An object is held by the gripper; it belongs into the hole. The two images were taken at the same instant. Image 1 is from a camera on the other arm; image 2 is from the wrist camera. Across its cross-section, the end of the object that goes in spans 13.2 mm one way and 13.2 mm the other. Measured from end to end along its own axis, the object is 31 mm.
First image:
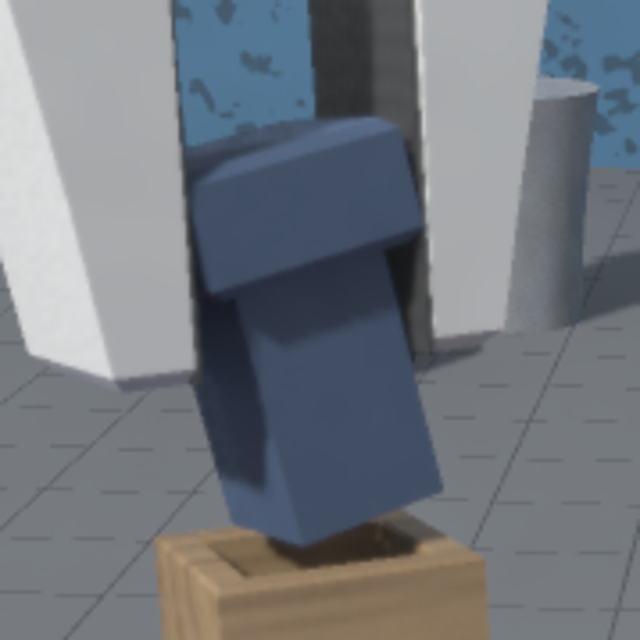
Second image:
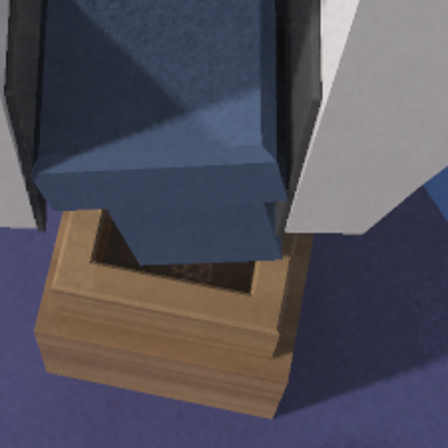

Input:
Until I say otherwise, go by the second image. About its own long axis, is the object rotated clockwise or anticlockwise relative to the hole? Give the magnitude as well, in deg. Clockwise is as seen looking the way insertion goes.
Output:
Anticlockwise, 11°
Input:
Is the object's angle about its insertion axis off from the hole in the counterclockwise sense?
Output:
Yes.
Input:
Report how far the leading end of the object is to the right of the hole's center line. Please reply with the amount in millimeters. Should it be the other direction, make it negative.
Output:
2
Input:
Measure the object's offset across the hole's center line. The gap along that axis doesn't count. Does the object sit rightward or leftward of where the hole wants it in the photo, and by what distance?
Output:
Rightward, 2 mm
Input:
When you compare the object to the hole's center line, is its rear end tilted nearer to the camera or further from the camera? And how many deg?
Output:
Further, 1°
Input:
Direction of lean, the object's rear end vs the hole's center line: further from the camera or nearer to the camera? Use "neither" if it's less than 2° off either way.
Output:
neither
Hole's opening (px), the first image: [314, 545]
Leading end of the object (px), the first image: [337, 508]
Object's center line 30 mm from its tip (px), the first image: [241, 152]
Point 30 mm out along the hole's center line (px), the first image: [288, 178]
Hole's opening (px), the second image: [187, 202]
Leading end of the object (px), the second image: [211, 195]
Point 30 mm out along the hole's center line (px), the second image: [197, 76]
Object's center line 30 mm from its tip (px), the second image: [152, 52]
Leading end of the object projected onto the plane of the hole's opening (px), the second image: [210, 205]
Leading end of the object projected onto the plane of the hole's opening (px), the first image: [339, 541]
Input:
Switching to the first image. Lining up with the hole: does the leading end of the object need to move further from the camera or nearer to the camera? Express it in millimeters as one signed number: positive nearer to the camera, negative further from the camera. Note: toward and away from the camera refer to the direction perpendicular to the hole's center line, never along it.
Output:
1
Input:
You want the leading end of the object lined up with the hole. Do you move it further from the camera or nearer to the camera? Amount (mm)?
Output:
Nearer, 1 mm
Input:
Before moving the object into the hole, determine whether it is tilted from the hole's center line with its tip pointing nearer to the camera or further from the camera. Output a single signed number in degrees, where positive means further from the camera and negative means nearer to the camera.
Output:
3
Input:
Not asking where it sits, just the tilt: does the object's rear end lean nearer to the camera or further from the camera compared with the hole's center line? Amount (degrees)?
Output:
Nearer, 3°
